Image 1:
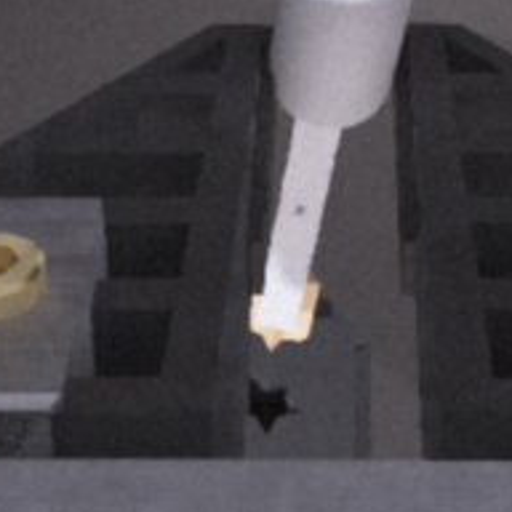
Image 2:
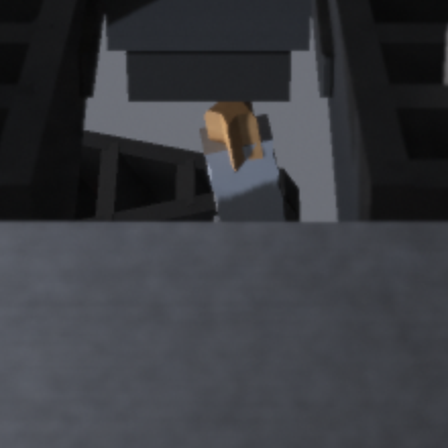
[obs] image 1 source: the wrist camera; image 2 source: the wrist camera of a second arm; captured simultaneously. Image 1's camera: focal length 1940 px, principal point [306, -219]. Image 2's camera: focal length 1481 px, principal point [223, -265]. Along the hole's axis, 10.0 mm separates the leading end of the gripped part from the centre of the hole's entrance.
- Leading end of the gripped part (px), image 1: [275, 325]
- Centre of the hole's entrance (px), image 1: [267, 400]
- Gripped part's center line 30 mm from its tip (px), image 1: [324, 97]
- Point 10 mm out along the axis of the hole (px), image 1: [262, 348]
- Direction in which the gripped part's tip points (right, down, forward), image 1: [-0.13, 0.74, 0.66]
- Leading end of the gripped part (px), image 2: [230, 105]
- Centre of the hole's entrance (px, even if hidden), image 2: [209, 43]
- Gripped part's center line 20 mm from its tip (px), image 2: [250, 204]
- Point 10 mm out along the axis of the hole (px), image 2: [210, 112]
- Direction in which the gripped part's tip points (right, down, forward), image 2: [-0.11, -0.73, -0.68]
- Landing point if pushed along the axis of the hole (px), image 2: [230, 36]
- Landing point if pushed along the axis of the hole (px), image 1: [279, 377]
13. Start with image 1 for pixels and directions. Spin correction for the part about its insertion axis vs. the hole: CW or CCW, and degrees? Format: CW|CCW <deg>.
CCW 10
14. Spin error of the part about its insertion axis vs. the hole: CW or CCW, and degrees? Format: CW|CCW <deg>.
CW 10
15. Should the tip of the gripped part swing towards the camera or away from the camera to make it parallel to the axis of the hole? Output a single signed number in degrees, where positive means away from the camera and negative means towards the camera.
6
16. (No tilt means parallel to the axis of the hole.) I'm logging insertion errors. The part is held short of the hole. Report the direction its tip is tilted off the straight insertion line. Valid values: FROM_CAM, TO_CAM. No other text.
TO_CAM
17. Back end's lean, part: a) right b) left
a
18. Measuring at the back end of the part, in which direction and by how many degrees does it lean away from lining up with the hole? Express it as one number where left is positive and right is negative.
-9°
